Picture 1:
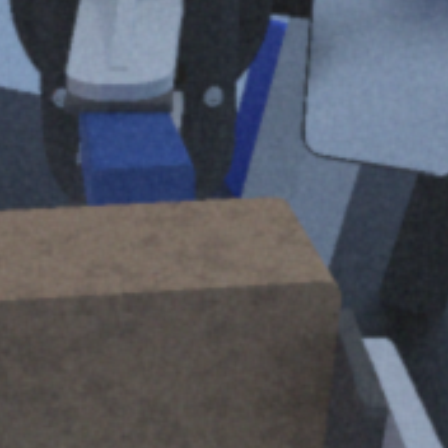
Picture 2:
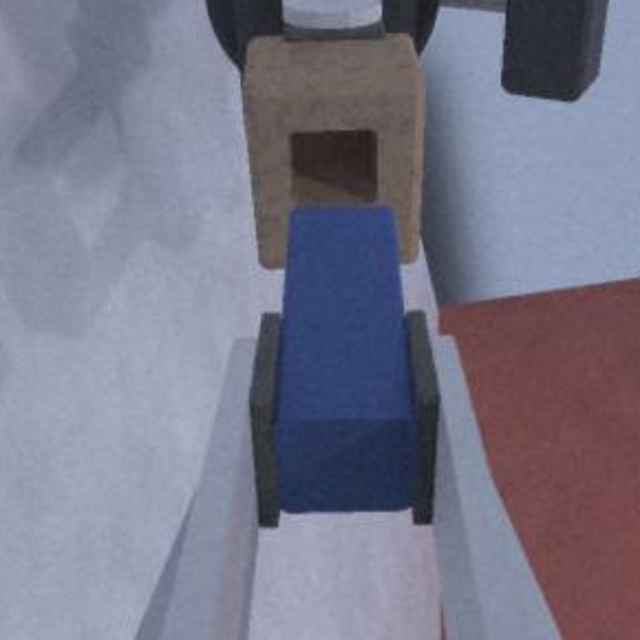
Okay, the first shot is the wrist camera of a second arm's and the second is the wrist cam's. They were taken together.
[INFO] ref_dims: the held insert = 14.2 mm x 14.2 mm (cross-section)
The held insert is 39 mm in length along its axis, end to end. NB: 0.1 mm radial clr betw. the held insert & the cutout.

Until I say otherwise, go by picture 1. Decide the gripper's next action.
Swing the held insert's rear end 2° towards the camera, pivoting on its tip. Move the held insert 2 mm left. Then guide it straight in.
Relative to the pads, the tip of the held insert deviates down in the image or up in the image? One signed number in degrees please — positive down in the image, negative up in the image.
0
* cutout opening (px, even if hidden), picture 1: (152, 314)
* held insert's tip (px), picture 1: (144, 214)
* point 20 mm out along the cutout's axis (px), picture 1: (133, 237)
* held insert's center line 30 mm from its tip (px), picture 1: (124, 142)
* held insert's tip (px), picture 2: (342, 249)
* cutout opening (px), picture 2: (333, 169)
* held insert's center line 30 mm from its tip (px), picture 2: (344, 403)
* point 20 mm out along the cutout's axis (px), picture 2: (338, 238)
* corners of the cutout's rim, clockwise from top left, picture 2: (287, 131), (377, 128), (377, 205), (292, 208)
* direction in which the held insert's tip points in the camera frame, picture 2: [-0.04, -0.60, 0.80]
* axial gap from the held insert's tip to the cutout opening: 26 mm
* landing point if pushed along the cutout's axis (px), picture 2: (335, 158)
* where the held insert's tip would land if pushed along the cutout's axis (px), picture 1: (171, 310)
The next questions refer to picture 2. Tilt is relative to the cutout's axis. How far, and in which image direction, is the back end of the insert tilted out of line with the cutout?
2° to the left
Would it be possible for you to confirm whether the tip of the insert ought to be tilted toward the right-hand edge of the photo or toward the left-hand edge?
It ought to be tilted toward the left-hand edge.
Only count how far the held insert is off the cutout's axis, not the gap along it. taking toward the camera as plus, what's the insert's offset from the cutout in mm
+2 mm
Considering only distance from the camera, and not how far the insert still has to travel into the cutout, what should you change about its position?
Move it farther from the camera
